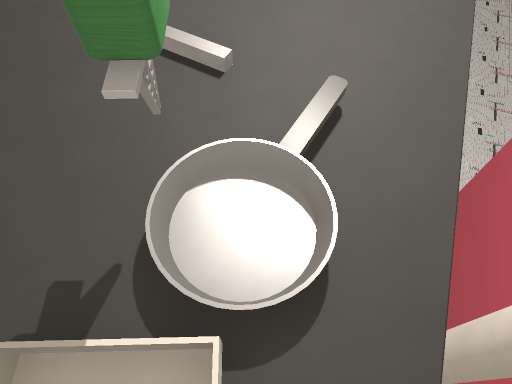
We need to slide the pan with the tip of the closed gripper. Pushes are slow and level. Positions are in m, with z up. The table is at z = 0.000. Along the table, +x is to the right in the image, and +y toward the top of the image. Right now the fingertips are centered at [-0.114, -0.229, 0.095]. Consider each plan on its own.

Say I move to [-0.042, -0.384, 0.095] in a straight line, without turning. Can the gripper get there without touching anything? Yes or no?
Yes

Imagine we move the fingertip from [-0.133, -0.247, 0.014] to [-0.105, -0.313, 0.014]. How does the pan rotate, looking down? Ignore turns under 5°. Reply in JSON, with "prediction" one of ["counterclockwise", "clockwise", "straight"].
{"prediction": "counterclockwise"}

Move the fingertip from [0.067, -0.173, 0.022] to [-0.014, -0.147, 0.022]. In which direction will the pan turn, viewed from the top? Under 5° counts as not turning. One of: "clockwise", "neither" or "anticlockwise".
anticlockwise

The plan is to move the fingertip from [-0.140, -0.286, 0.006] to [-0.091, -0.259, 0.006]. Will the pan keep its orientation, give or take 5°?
No

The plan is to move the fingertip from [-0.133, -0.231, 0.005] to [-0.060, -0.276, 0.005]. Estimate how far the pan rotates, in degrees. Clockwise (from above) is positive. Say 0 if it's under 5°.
-15
